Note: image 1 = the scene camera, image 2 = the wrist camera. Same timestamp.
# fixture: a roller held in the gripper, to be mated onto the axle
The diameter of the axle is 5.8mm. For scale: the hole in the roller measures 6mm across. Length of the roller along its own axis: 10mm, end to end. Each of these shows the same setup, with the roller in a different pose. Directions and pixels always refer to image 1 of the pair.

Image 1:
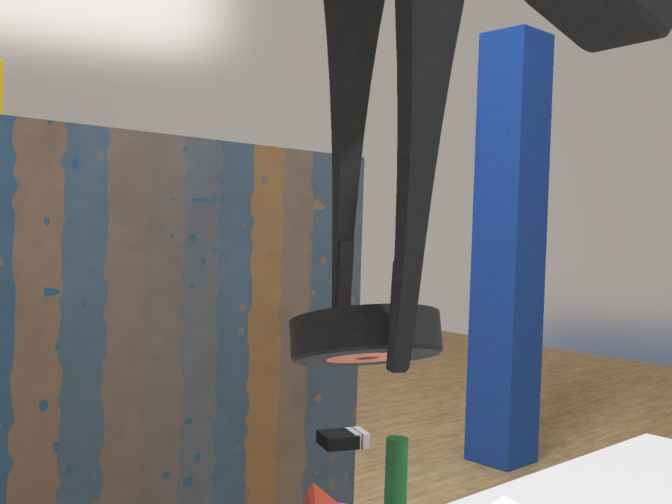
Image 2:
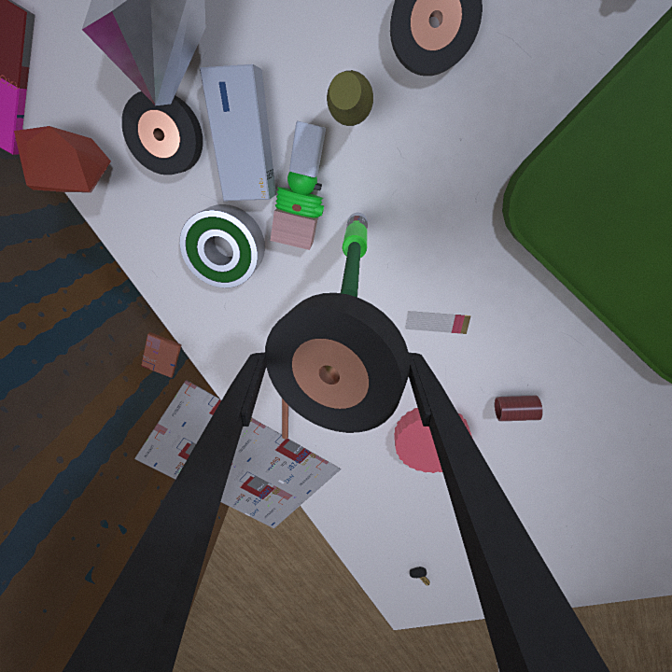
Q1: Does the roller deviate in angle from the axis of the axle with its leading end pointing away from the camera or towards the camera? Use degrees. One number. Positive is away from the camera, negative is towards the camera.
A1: -16
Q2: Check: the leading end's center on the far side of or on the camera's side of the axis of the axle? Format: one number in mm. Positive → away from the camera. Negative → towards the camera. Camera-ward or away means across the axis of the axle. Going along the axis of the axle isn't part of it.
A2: -2.9
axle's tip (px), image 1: (397, 438)

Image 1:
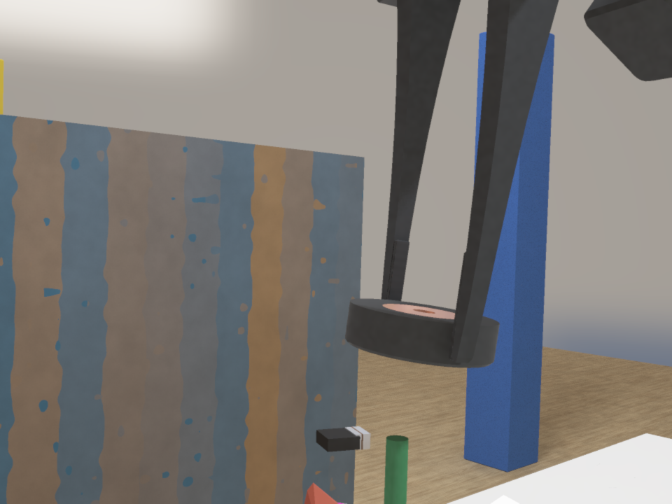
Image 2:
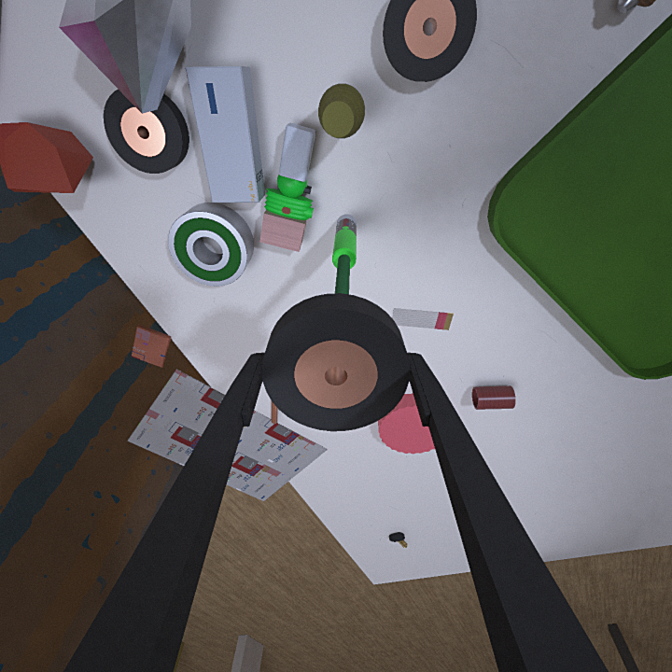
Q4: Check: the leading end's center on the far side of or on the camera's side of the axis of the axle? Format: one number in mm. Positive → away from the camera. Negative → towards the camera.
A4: +2.5
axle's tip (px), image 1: (397, 438)
